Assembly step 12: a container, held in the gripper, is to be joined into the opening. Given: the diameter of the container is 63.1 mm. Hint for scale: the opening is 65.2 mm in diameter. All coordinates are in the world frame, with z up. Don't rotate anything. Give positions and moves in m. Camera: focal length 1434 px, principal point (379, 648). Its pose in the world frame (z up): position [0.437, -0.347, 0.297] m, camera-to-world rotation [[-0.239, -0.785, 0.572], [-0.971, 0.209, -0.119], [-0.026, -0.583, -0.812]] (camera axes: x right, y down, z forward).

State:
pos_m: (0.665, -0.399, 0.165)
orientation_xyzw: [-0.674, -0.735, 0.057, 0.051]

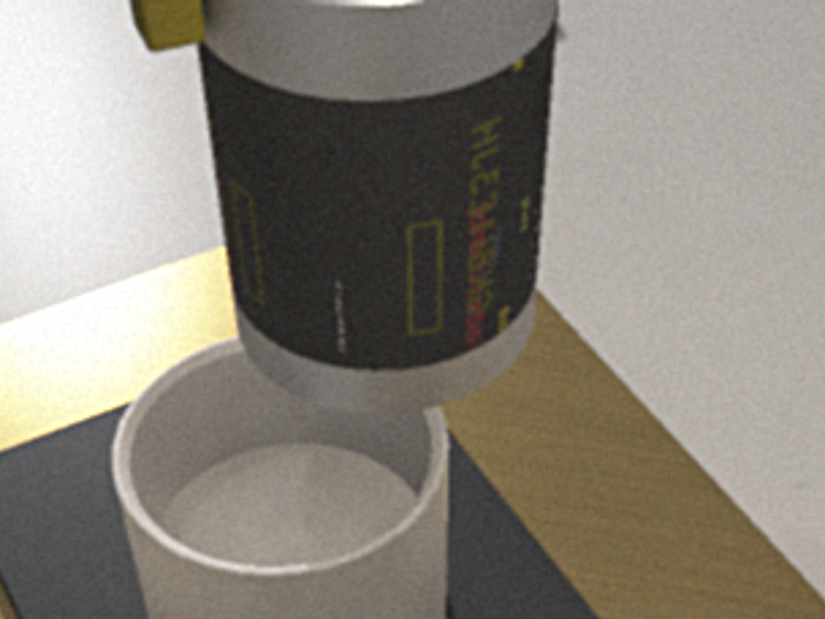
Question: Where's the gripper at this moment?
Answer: (0.665, -0.399, 0.165)
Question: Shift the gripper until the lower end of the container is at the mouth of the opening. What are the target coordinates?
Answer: (0.650, -0.372, 0.148)
